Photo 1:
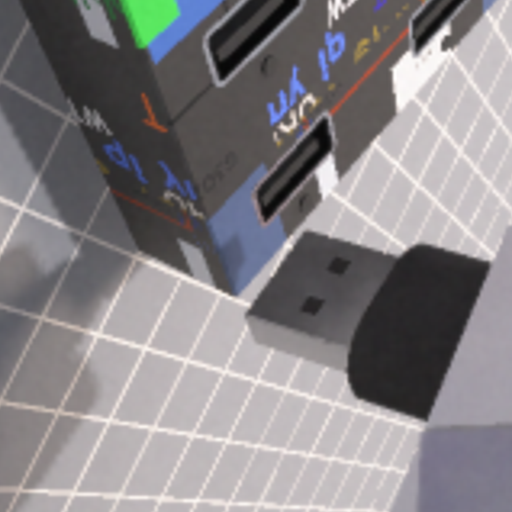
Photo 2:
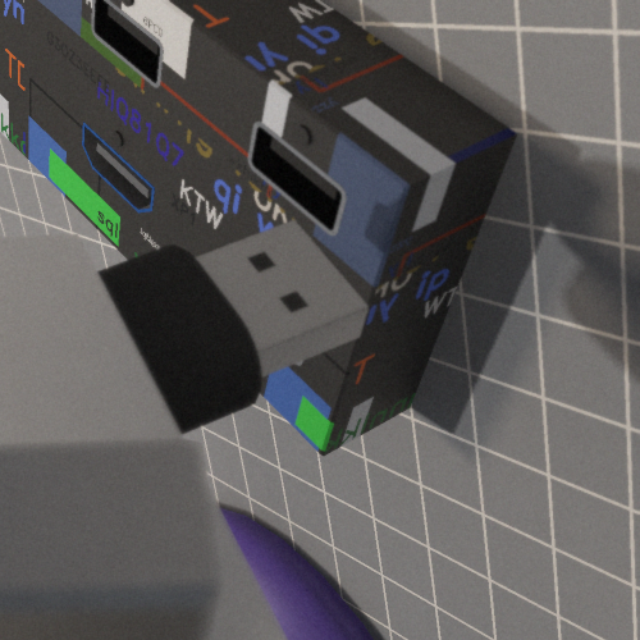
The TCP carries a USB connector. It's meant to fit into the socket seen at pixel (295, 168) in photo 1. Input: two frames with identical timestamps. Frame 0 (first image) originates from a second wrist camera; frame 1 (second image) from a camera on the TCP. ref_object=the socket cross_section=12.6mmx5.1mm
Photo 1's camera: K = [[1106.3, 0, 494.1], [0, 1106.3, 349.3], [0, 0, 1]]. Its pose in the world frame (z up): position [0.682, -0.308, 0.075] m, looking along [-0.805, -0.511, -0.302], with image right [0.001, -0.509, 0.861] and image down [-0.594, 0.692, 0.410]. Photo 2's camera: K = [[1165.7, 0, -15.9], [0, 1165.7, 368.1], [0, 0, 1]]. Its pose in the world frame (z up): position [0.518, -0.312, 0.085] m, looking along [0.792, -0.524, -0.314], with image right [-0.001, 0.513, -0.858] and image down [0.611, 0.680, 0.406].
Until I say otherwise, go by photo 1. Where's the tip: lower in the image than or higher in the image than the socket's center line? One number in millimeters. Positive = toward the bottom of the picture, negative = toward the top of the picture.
11.4
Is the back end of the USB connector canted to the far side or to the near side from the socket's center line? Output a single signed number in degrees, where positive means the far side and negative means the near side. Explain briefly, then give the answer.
Tip at [279, 284]
10 mm back along its center line: [368, 312]
If it were straight, that would be at [362, 325]
The difference has a component of 0.8 px to the far side
At about 4.33 px/mm, that's 0.8 / 4.33 = 0.2 mm
Its back end leans asin(0.2 / 10) = 1° that way, so its tip points to the near side
=> 1
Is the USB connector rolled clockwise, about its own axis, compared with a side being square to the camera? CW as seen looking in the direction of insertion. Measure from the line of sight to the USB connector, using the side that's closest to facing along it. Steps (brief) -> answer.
Across its tip, its midline runs from [248, 329] to [309, 242]
Square to the camera, that would run from [261, 342] to [297, 226]
So it's rolled about 34° clockwise
=> yes
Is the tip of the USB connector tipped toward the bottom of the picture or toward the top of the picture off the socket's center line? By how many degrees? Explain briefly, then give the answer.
Tip at [279, 284]
10 mm back along its center line: [368, 312]
If it were straight, that would be at [362, 325]
The difference has a component of 14.2 px toward the top of the picture
At about 10.4 px/mm, that's 14.2 / 10.4 = 1.4 mm
Its back end leans asin(1.4 / 10) = 8° that way, so its tip points toward the bottom of the picture
=> down, 8°
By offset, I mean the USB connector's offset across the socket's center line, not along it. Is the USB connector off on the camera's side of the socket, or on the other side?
the camera's side
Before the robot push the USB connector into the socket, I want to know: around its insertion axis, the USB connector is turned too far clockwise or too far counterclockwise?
Too far clockwise
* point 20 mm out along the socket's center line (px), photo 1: [456, 240]
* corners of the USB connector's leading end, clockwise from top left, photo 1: [304, 227], [313, 257], [253, 343], [242, 315]
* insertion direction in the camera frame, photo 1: [-0.86, -0.41, 0.30]
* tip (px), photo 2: [327, 276]
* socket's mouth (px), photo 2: [295, 177]
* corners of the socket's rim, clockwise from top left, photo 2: [258, 124], [343, 193], [333, 232], [250, 163]
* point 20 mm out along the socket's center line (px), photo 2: [131, 252]
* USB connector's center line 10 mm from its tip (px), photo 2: [232, 314]
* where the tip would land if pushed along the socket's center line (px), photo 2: [387, 247]
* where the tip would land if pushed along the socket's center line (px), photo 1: [221, 256]
